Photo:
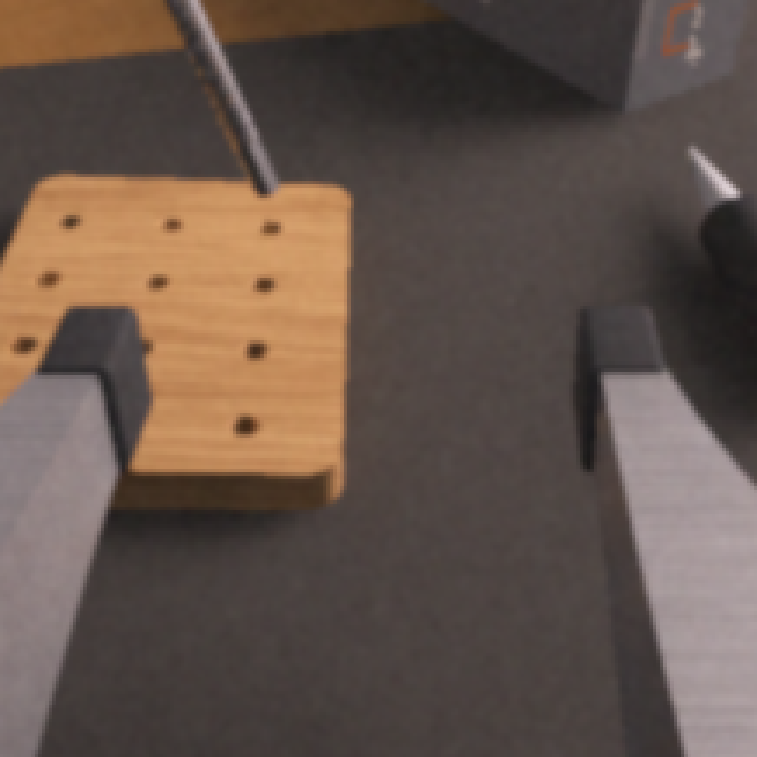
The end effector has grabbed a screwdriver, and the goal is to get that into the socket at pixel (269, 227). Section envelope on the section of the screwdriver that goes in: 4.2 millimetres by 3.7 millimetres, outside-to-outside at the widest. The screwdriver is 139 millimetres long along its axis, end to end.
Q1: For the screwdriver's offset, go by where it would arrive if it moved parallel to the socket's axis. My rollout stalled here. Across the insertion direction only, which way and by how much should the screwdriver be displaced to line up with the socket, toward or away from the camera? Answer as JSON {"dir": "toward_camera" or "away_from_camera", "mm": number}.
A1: {"dir": "away_from_camera", "mm": 44.4}
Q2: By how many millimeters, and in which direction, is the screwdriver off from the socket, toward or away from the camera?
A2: 44.4 mm toward the camera
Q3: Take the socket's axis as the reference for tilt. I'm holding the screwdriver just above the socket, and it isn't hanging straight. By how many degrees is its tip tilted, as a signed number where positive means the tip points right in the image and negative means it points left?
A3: 20°
